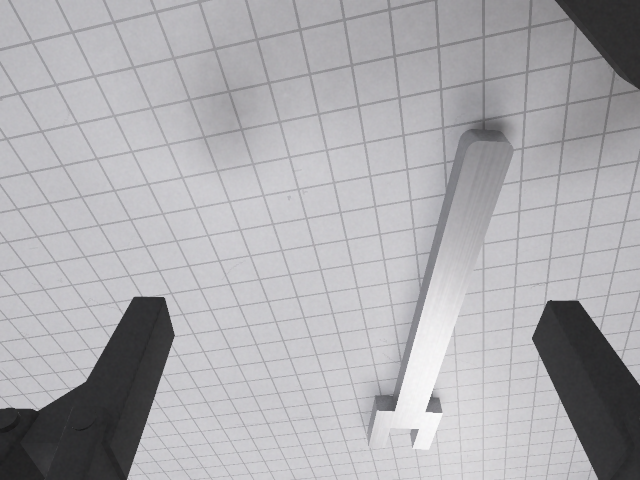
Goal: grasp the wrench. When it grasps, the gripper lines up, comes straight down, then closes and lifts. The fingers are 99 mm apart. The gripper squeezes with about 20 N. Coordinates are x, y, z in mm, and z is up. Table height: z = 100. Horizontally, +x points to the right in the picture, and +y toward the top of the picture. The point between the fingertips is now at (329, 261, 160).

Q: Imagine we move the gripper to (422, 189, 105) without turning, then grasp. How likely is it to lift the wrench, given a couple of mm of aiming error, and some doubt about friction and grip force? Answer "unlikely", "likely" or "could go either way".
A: unlikely

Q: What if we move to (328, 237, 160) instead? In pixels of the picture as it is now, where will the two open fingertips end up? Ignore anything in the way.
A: (184, 374) and (514, 376)

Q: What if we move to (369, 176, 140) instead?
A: (320, 424) and (560, 426)

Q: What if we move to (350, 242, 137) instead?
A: (262, 306) and (559, 308)

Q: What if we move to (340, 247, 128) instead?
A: (236, 278) and (527, 280)

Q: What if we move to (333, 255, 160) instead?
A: (188, 332) and (547, 335)
